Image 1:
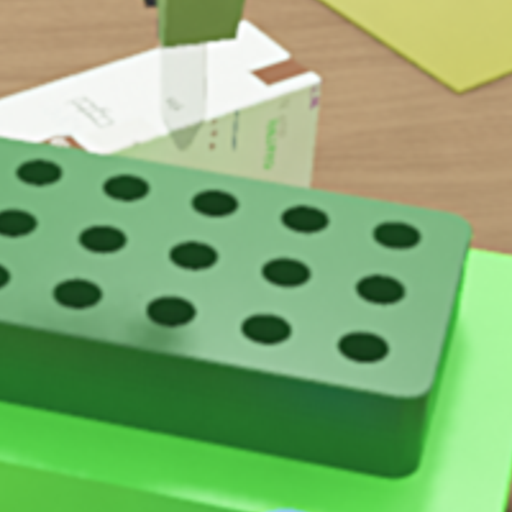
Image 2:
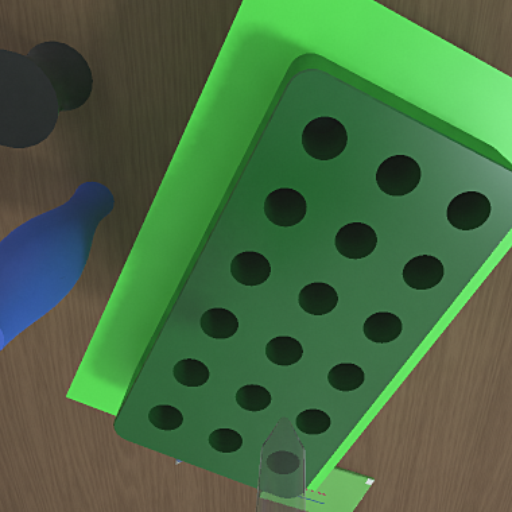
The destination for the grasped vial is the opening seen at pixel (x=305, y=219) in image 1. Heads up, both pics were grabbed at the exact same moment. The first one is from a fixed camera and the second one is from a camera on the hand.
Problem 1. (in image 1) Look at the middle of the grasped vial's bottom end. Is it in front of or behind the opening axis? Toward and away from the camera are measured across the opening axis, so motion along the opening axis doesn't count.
In front
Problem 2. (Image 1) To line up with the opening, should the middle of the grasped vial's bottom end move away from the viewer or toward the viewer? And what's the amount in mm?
Away, 18.6 mm
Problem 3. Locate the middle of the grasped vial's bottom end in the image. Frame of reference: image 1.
(182, 147)
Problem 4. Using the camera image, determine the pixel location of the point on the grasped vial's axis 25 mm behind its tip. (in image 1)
(183, 54)
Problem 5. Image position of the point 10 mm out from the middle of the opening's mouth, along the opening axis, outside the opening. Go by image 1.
(308, 185)
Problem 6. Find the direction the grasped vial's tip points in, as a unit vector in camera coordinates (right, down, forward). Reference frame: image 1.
[0.05, 0.75, 0.66]
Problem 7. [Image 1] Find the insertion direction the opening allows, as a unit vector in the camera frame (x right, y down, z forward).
[0.00, 0.76, 0.65]
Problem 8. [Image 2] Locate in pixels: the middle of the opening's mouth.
(313, 422)
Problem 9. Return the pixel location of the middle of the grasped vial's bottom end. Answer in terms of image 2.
(284, 421)
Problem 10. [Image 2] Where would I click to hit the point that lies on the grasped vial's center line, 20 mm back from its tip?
(281, 491)
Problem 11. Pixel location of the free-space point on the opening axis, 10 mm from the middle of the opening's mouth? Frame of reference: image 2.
(313, 447)
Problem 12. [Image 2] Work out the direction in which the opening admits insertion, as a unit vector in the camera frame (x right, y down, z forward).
[0.03, -0.40, 0.92]
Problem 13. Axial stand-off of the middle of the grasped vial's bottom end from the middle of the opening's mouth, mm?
30.7 mm
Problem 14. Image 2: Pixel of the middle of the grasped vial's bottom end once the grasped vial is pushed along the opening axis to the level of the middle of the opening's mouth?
(287, 340)
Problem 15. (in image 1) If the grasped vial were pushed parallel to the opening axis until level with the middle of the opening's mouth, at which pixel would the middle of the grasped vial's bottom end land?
(176, 255)
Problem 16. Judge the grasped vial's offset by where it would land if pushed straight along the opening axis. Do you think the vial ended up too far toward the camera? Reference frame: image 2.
Yes
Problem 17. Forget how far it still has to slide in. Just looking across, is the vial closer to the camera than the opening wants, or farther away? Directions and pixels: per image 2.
closer
